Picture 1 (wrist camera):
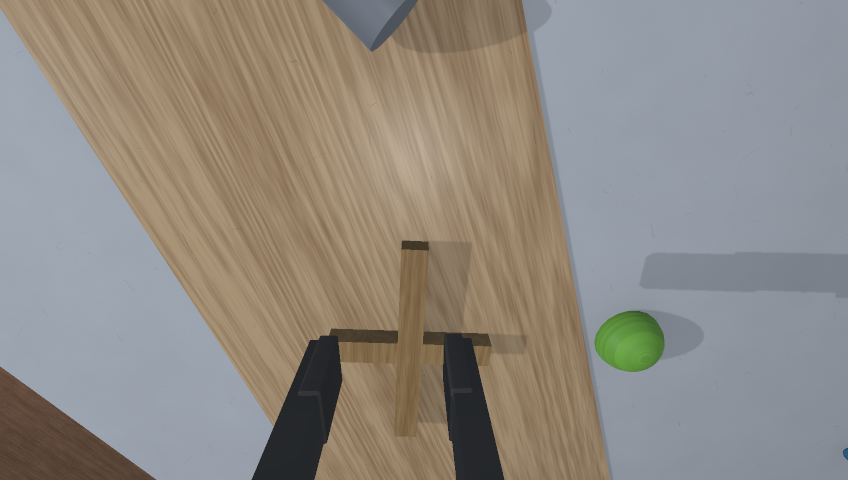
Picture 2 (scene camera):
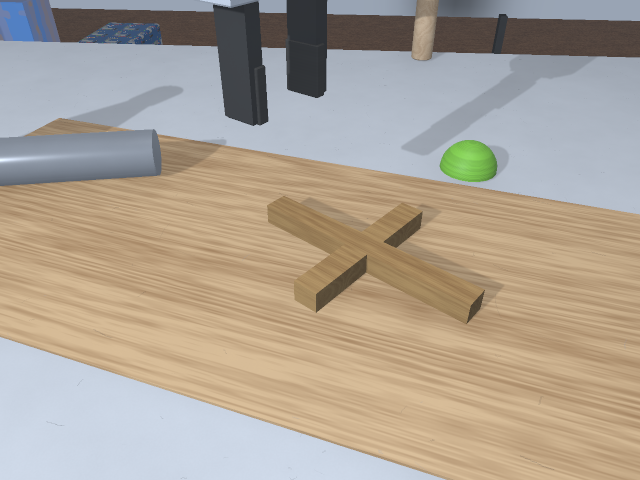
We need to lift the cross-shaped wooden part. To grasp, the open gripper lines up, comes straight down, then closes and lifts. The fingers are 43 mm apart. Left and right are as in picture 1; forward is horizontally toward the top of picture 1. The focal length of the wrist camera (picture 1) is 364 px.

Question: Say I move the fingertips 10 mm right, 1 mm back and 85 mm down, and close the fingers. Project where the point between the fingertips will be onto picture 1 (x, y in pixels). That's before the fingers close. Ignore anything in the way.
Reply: (414, 268)

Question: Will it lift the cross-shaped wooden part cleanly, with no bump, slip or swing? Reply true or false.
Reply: true

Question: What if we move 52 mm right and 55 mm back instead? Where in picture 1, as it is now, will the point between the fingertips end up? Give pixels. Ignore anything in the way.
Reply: (504, 449)

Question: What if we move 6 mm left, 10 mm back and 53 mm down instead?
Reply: (387, 309)

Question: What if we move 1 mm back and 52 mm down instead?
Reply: (397, 296)

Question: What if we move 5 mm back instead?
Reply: (392, 367)

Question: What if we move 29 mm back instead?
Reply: (394, 410)

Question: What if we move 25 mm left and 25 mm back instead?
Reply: (336, 403)

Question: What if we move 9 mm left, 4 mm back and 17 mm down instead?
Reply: (375, 341)
